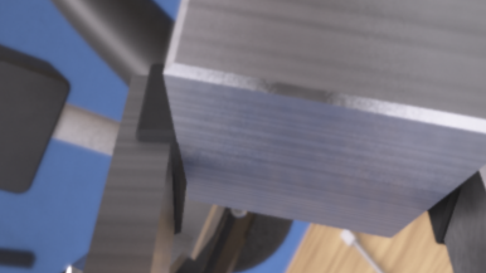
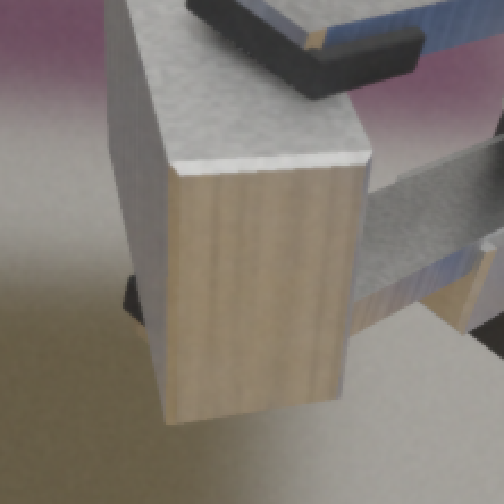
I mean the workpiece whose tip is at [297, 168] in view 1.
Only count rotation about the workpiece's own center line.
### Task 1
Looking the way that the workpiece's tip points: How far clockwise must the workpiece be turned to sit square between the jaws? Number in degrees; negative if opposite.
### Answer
-9
